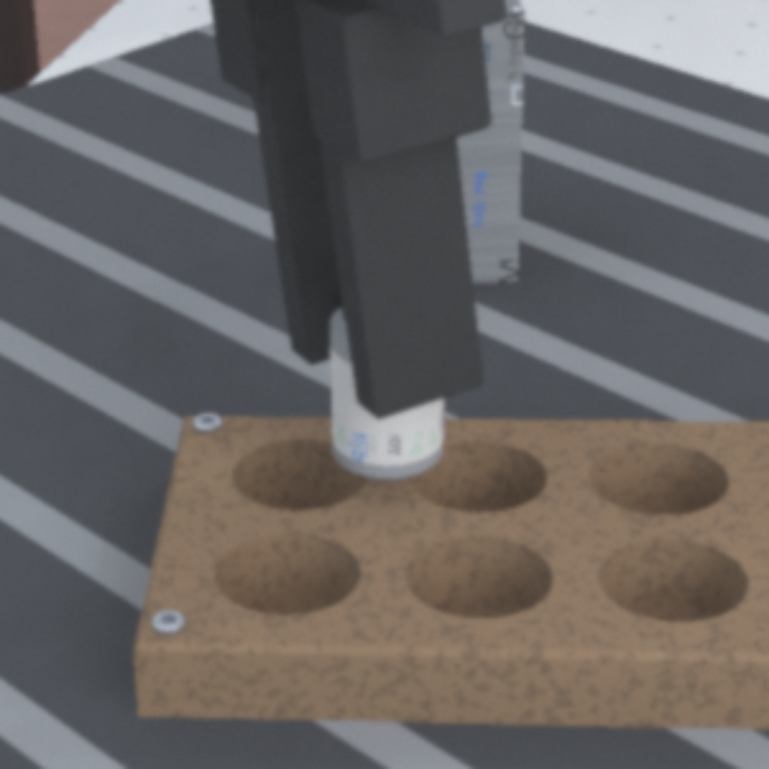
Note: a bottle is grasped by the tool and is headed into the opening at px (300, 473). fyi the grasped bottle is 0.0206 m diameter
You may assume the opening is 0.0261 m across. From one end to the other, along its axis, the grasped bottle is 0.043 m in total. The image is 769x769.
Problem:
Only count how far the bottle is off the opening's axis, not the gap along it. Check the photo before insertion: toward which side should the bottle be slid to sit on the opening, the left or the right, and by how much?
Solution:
The left, 16.7 mm
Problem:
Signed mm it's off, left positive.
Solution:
-16.7 mm
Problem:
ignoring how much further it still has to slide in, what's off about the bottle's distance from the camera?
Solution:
it's too close
